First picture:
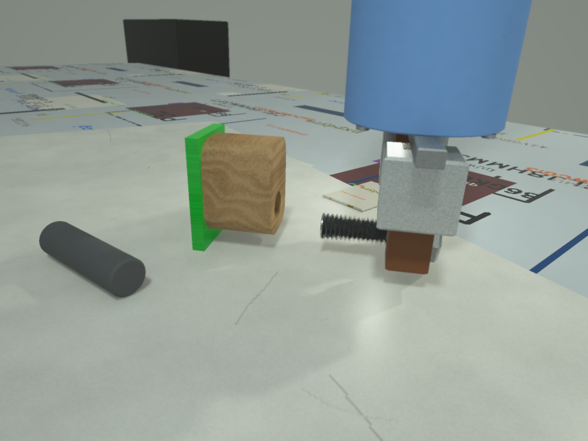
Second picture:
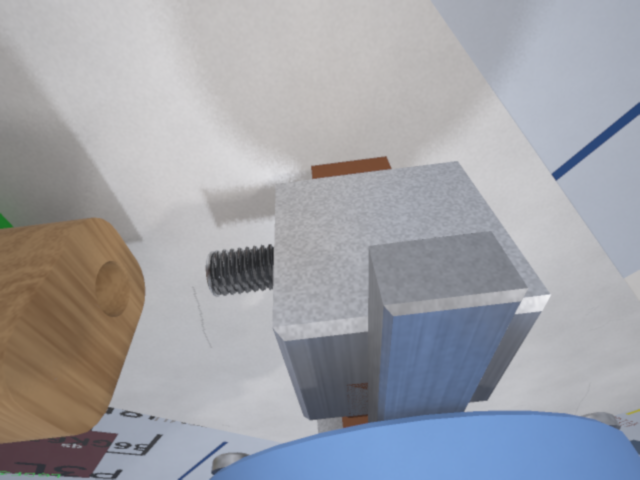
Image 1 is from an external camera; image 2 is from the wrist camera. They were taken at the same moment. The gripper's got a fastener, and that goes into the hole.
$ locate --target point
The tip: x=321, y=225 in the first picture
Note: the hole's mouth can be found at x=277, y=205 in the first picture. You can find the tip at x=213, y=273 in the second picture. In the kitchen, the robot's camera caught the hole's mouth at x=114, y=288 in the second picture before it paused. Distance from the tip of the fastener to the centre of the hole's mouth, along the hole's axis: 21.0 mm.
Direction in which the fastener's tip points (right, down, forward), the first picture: [-0.98, -0.10, 0.16]
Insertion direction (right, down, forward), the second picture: [-0.99, 0.12, 0.02]
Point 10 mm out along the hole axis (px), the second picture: x=156, y=283
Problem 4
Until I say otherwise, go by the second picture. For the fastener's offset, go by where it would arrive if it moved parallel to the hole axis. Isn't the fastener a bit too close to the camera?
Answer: No
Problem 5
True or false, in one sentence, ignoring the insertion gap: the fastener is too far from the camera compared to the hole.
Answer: True, it is too far from the camera.
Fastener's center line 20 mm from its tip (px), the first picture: x=367, y=230
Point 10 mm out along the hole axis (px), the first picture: x=299, y=207
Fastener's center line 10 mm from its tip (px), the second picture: x=252, y=269
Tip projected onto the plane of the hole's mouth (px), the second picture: x=131, y=283
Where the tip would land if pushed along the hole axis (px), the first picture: x=275, y=220
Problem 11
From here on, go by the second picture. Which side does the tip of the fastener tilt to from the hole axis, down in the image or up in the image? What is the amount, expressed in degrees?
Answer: 0 degrees
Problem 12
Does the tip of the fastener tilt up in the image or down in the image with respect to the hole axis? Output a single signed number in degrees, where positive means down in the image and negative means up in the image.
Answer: 0
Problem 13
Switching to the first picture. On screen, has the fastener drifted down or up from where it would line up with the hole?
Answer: Down
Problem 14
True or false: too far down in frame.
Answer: True
